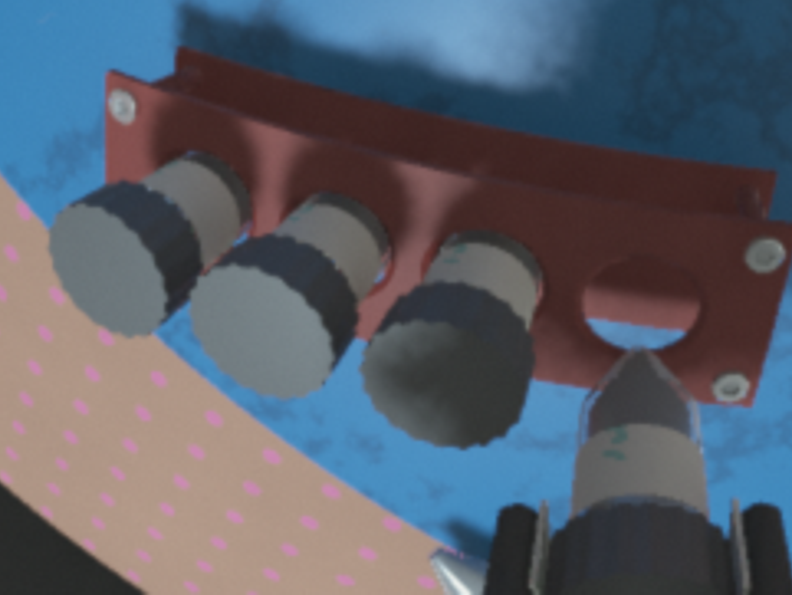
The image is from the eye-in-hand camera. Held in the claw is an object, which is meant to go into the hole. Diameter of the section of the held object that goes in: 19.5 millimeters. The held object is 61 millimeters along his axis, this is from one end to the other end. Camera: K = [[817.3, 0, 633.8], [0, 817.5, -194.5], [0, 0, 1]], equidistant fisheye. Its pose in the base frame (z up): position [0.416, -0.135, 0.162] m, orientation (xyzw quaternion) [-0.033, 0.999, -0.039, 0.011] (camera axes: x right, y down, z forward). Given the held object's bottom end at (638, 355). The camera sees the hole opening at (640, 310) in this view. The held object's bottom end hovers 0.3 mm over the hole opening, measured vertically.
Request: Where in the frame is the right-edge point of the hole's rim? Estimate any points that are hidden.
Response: (699, 311)
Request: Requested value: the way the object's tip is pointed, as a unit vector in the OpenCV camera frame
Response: [0.00, 0.00, 1.00]
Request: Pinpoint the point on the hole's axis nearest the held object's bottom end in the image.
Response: (640, 311)
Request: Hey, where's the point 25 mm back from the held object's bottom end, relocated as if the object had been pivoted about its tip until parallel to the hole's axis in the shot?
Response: (636, 437)
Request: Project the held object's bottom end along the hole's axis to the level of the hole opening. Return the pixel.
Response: (638, 354)
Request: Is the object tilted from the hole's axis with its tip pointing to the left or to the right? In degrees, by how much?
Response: 1° left
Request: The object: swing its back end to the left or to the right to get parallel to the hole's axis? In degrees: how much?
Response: 1° left
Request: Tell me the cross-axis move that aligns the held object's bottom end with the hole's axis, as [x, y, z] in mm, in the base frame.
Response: [0.3, -10.0, 0.0]
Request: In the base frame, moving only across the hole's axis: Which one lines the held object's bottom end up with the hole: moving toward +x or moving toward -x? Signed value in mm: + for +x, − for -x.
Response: 0.3
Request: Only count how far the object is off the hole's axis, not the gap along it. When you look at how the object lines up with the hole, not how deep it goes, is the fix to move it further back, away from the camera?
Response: No
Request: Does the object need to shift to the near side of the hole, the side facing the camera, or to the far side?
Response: near
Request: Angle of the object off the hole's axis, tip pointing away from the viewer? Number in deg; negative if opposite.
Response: -4
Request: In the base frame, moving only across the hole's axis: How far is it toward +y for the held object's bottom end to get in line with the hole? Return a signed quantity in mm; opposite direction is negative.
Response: -10.0
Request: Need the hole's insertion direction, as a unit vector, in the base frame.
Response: [0.00, 0.00, -1.00]
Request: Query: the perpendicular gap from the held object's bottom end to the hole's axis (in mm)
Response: 10.0
